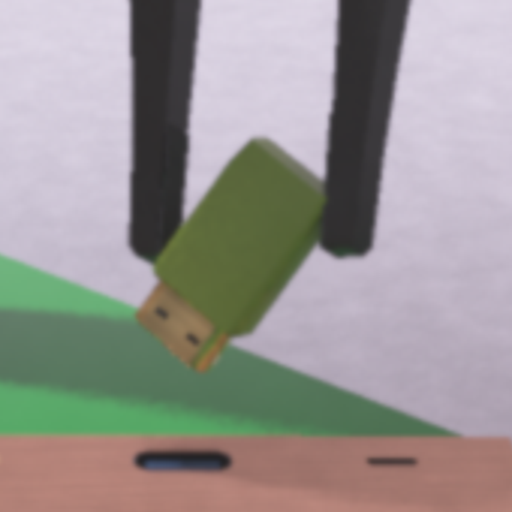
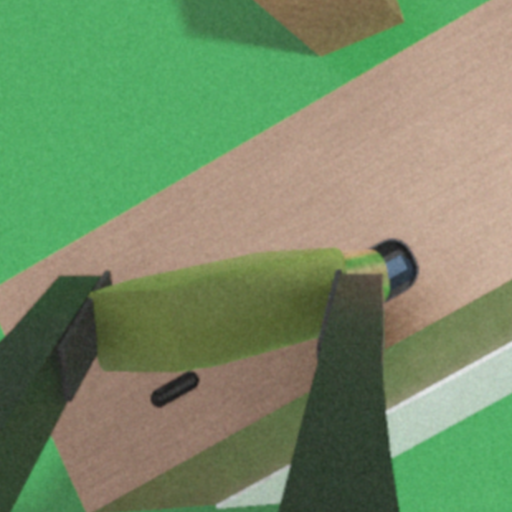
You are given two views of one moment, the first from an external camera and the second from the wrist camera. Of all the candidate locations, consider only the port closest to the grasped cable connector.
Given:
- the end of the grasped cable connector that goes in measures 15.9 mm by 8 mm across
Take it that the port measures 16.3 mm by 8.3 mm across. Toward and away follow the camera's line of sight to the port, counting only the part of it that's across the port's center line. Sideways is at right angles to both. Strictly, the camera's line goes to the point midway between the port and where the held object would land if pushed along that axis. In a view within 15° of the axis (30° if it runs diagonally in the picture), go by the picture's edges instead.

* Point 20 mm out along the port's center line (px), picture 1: [183, 349]
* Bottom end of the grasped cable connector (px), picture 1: [171, 343]
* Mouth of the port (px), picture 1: [182, 460]
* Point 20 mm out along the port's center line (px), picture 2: [328, 264]
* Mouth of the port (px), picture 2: [367, 280]
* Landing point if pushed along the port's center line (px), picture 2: [387, 293]
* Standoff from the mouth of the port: 19.9 mm
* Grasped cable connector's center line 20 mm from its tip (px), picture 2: [241, 304]
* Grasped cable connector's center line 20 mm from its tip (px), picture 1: [238, 250]
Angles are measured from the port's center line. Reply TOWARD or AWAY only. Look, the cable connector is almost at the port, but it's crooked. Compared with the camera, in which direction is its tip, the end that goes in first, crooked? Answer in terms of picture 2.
TOWARD
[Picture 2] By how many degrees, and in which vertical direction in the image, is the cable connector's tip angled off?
26° up
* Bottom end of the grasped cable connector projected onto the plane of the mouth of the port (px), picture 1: [170, 452]
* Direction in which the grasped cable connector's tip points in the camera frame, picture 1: [-0.56, 0.81, 0.16]
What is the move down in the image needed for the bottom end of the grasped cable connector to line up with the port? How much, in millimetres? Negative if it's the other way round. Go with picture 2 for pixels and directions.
-0.6
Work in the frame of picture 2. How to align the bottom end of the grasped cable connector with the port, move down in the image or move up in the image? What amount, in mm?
0.6 mm up
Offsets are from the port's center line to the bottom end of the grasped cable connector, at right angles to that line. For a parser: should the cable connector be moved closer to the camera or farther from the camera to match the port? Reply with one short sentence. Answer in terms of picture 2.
It should be moved farther from the camera.
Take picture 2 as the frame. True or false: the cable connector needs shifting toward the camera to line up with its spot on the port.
False
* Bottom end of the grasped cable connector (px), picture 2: [350, 278]
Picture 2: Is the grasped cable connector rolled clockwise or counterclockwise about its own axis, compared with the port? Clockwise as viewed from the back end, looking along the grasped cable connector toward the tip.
Clockwise
